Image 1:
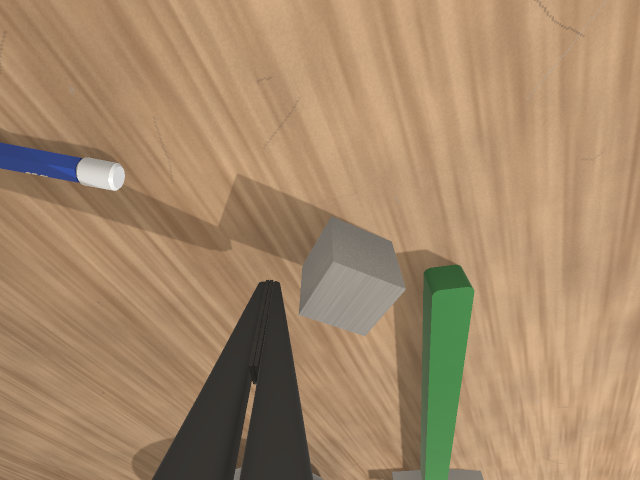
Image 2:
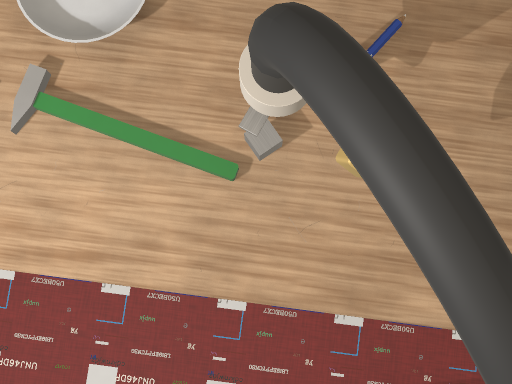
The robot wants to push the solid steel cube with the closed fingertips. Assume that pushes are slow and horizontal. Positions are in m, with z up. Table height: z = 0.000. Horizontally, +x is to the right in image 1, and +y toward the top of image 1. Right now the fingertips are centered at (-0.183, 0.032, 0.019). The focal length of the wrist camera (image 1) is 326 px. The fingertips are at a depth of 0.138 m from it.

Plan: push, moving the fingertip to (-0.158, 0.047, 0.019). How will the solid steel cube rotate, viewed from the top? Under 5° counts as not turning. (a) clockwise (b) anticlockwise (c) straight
a
